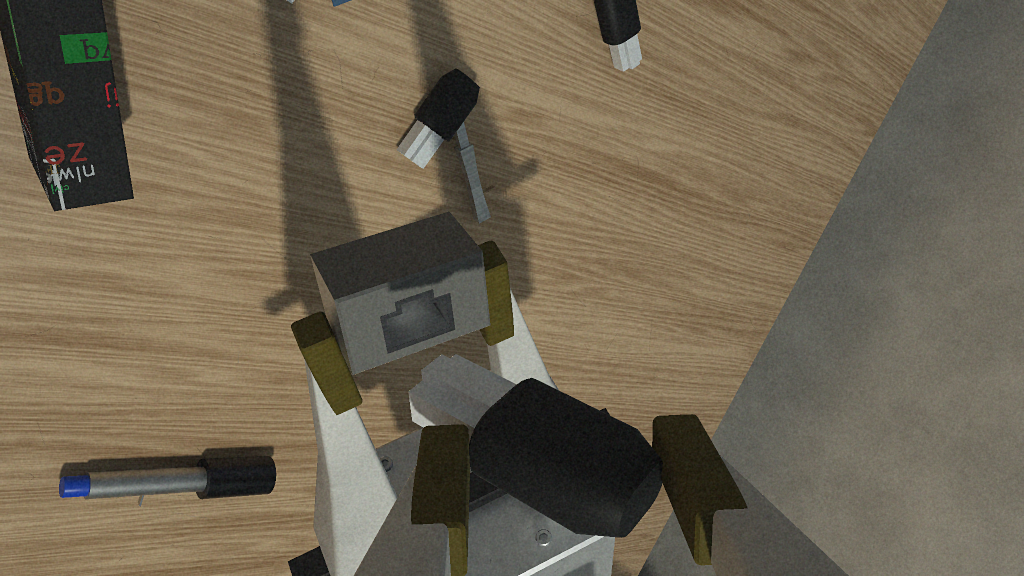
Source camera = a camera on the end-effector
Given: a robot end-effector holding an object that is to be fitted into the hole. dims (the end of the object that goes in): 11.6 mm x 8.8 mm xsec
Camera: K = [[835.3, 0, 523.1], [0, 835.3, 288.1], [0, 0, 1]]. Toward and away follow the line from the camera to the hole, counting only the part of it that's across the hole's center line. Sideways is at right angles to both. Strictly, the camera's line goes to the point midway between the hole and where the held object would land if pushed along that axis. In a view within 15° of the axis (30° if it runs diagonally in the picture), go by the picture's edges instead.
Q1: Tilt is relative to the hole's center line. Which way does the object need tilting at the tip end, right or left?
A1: Right

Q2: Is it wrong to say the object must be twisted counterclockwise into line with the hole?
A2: No

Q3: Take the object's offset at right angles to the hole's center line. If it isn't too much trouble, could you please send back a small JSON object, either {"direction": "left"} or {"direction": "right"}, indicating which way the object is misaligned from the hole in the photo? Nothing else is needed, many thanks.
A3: {"direction": "left"}

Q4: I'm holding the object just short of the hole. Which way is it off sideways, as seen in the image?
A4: Left.

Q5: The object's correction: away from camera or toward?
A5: Away from the camera.
